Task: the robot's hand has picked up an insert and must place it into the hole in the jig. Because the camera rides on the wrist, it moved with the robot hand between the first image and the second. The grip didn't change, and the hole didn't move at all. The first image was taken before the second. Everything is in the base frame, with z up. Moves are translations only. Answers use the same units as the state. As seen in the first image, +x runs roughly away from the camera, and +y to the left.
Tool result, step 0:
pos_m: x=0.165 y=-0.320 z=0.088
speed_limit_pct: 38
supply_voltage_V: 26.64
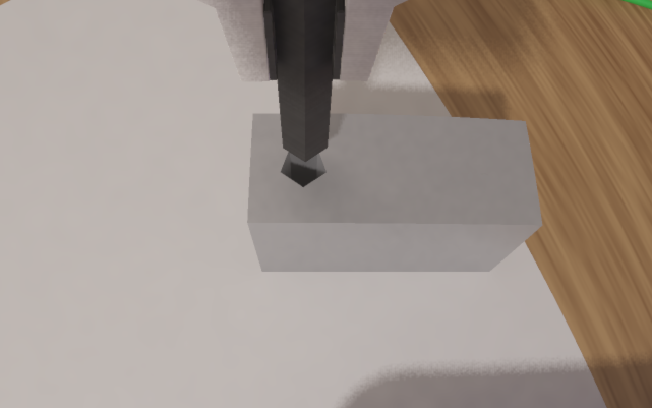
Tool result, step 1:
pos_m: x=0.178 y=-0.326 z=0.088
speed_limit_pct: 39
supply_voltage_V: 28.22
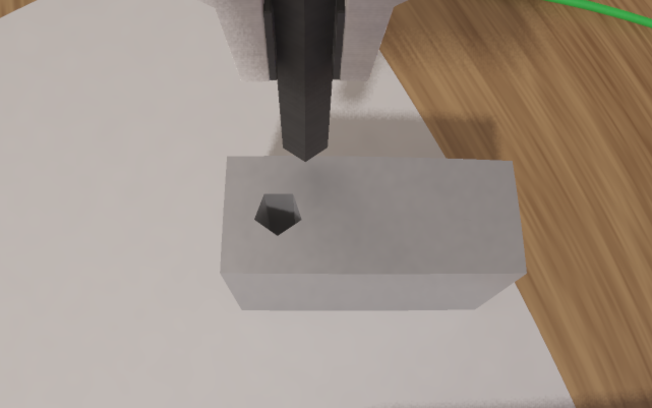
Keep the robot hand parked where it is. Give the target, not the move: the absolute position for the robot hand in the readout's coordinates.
x=0.178 y=-0.326 z=0.088
